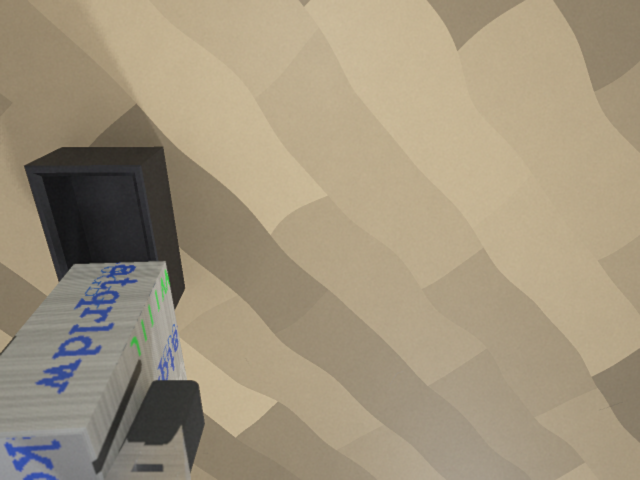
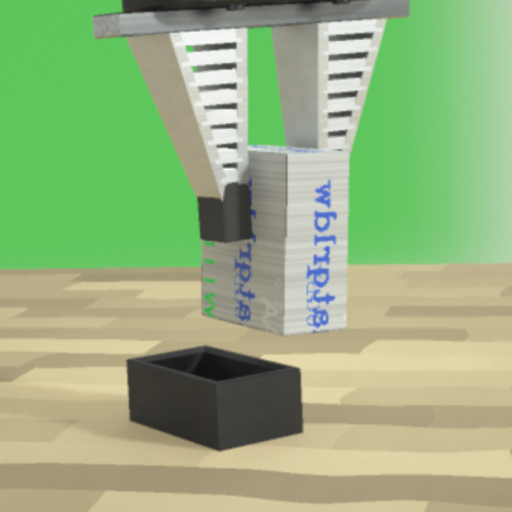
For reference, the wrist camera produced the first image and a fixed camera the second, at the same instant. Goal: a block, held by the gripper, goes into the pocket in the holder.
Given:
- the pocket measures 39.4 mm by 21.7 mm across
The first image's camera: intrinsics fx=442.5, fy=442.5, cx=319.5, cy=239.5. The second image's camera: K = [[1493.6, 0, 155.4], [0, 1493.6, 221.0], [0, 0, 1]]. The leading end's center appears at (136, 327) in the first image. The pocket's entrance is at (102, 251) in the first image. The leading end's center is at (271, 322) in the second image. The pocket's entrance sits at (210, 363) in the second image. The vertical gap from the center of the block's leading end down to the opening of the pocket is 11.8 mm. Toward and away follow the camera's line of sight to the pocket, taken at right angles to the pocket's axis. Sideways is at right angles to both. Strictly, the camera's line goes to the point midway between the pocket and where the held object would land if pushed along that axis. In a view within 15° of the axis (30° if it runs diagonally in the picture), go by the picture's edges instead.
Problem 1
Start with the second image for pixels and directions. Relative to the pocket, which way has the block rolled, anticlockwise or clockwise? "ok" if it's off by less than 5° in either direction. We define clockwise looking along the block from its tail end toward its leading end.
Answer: ok
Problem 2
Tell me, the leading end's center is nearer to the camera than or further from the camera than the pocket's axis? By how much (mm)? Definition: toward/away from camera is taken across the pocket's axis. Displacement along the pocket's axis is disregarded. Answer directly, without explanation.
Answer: Nearer, 7 mm
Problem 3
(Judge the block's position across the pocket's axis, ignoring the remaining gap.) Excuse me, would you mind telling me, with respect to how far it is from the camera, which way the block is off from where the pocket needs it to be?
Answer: Too near the camera
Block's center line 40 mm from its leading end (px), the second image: (273, 175)
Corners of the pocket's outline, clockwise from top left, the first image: (38, 177), (130, 177), (156, 314), (78, 314)
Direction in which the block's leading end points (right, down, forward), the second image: [0.00, 0.99, 0.10]
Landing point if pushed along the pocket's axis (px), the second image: (273, 365)
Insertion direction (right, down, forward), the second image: [0.05, 0.99, 0.11]
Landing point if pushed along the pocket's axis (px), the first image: (151, 301)
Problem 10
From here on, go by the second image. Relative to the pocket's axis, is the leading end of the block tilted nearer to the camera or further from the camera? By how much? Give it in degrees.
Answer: Nearer, 1°
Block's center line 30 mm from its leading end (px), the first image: (89, 428)
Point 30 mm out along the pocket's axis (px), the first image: (37, 321)
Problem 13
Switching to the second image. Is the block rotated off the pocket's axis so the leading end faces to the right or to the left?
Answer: Left
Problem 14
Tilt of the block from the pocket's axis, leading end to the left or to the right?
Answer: Left
